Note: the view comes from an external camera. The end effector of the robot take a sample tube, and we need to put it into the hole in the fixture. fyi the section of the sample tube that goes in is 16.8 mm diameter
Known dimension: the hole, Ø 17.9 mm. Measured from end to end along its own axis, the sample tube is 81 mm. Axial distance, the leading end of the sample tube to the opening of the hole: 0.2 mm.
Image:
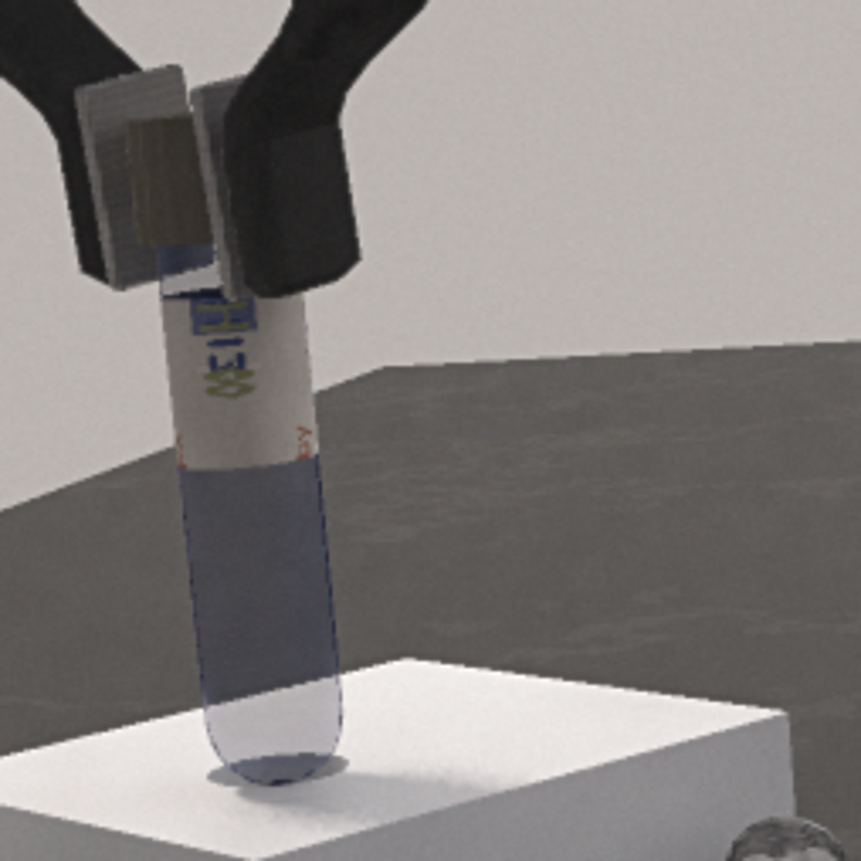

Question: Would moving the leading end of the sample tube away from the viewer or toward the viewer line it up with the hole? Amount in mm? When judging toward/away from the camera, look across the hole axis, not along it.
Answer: away, 8.2 mm

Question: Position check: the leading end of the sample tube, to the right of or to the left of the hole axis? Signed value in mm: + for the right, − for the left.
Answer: 0.2
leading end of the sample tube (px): [281, 782]
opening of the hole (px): [278, 769]
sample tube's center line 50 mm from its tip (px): [239, 373]
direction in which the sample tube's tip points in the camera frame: [0.09, 0.97, 0.21]
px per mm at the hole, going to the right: 8.1
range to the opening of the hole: 42.8 cm
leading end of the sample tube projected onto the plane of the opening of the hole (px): [281, 783]
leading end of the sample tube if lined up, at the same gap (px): [278, 768]
